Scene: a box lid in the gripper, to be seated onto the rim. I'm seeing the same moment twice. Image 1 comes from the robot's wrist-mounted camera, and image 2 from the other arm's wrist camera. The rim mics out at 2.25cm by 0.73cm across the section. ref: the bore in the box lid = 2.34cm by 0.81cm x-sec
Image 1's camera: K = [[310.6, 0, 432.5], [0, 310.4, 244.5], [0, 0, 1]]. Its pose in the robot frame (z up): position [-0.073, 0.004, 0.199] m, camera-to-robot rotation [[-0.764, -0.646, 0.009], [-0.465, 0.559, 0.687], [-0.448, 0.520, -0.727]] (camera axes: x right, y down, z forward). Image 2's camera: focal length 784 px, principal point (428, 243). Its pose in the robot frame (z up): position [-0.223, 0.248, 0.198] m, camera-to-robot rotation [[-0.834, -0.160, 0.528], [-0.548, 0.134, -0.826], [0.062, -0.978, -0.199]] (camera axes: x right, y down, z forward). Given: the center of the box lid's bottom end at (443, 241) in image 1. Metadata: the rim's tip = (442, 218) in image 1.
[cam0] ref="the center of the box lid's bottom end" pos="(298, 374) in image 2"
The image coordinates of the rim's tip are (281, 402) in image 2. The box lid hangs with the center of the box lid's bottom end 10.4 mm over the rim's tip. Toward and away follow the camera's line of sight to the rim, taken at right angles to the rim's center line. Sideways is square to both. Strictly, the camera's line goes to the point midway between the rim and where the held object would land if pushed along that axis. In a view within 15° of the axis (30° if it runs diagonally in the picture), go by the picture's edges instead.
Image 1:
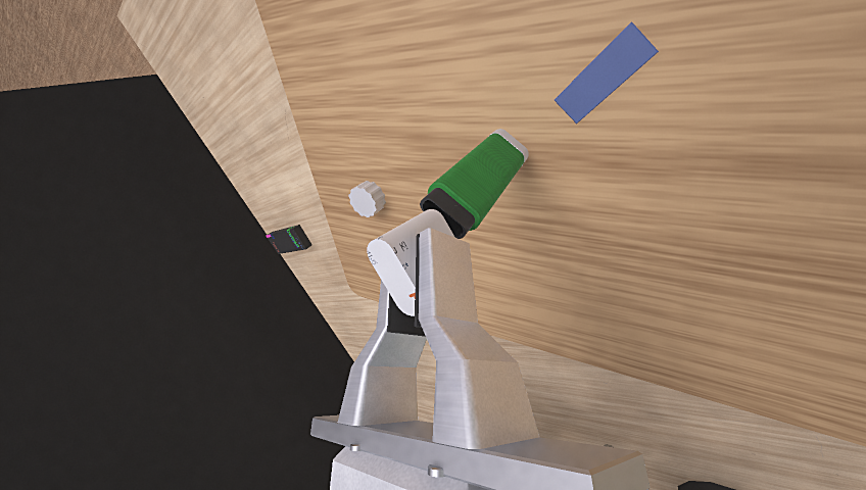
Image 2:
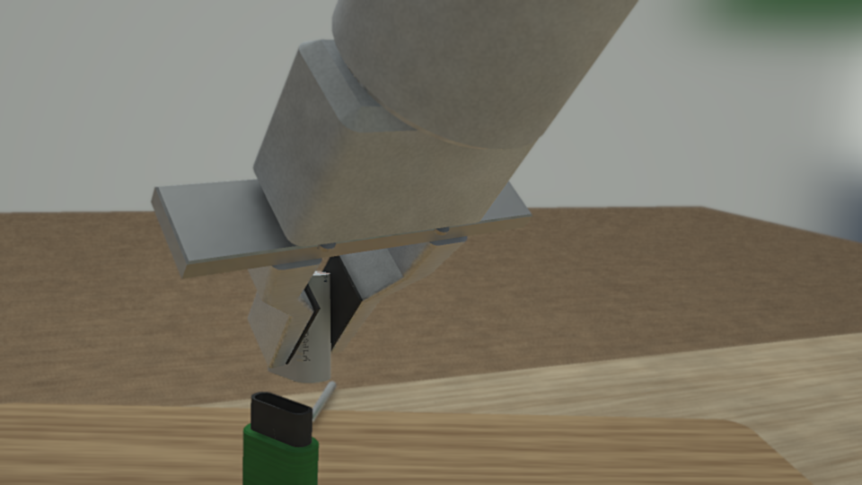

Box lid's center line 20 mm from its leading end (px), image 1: (414, 263)
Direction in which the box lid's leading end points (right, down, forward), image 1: [0.50, -0.38, 0.78]
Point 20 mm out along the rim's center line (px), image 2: (283, 339)
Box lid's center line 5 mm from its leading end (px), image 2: (298, 358)
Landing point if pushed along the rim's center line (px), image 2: (297, 407)
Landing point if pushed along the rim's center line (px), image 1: (454, 227)
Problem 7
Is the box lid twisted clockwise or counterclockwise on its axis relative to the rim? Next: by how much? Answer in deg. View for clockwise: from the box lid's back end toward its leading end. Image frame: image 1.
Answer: 19° clockwise
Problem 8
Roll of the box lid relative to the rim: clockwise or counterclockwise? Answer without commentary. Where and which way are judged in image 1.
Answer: Clockwise
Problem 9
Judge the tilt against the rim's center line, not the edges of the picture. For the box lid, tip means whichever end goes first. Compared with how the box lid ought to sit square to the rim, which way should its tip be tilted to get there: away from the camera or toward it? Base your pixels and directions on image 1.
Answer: Toward it
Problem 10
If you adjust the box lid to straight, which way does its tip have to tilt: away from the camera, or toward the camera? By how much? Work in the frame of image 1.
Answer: Toward the camera, 5 degrees
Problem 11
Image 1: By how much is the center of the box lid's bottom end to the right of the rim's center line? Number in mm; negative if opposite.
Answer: 6.1
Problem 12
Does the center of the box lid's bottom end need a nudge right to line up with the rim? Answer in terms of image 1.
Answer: No
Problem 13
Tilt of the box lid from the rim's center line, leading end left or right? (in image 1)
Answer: Right
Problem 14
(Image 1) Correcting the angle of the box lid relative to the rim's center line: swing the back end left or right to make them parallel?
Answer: Right
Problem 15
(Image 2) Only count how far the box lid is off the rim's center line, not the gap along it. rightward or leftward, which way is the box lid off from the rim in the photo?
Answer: rightward
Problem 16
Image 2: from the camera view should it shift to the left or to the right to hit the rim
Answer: to the left
